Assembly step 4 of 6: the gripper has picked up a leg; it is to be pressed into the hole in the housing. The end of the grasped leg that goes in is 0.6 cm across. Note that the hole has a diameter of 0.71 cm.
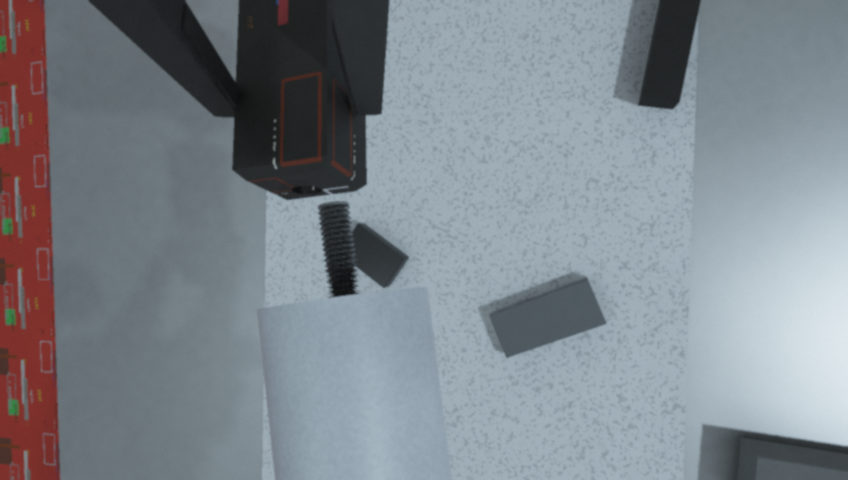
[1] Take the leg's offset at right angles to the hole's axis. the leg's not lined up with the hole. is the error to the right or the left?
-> to the right
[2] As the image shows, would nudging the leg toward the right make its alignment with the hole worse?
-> Yes
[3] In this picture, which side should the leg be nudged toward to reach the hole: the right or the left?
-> It should be nudged toward the left.
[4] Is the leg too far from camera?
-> No
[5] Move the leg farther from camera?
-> Yes
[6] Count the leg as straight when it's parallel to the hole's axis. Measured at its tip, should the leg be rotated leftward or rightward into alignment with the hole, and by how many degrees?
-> Rightward, 6°
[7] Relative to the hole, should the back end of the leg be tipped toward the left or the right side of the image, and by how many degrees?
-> Toward the left side, 6 degrees
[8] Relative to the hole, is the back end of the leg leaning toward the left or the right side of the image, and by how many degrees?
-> Toward the right side, 6 degrees
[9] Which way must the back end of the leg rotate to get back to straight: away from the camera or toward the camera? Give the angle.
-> Toward the camera, 4°
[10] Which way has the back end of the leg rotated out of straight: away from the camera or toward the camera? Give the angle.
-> Away from the camera, 4°
